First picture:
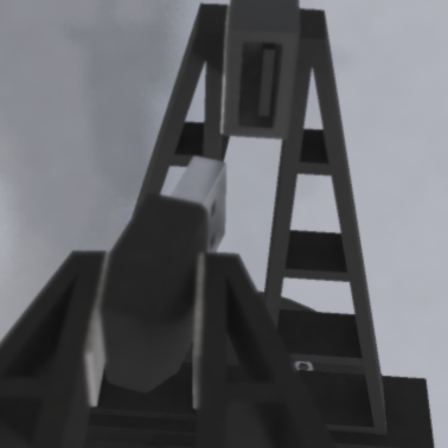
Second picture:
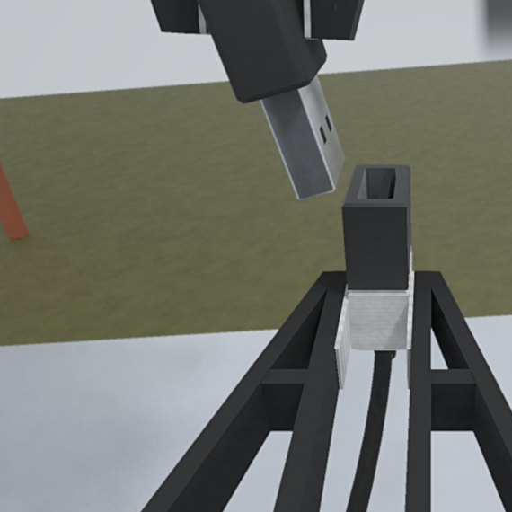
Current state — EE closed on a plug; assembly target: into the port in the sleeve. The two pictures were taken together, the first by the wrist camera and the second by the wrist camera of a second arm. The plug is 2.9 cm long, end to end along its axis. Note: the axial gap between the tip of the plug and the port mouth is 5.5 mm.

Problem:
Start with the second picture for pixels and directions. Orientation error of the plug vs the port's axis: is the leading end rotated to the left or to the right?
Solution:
right
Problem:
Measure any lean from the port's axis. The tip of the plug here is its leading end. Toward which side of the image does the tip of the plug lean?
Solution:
Right
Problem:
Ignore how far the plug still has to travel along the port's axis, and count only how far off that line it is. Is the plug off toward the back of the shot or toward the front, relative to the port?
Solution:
Toward the front
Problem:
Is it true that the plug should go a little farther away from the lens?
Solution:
Yes
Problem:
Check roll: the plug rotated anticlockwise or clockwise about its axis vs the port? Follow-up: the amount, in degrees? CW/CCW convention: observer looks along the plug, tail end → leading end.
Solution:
anticlockwise, 2°
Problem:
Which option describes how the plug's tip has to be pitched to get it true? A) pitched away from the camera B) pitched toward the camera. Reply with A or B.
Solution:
A
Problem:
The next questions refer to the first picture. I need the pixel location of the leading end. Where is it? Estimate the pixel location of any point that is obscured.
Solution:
(210, 195)
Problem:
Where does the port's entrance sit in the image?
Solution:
(259, 86)
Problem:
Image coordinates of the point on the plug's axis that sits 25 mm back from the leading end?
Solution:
(138, 326)
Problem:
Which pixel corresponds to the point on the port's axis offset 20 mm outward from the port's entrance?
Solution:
(255, 186)
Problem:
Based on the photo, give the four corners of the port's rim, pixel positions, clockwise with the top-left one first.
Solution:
(242, 41), (283, 43), (274, 128), (237, 126)
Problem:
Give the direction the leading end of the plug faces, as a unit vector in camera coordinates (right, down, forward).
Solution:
[0.32, -0.63, 0.71]
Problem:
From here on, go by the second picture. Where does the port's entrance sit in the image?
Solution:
(378, 182)
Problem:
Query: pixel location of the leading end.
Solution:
(323, 179)
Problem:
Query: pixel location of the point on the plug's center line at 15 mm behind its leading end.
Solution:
(278, 53)
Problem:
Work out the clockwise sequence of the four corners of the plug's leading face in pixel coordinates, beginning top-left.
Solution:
(312, 168), (346, 159), (336, 191), (298, 201)
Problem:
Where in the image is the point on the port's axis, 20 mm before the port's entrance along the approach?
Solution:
(372, 34)
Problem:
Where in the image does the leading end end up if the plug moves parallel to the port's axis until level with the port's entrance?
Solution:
(327, 221)
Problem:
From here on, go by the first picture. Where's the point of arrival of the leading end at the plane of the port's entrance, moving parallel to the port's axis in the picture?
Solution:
(212, 170)
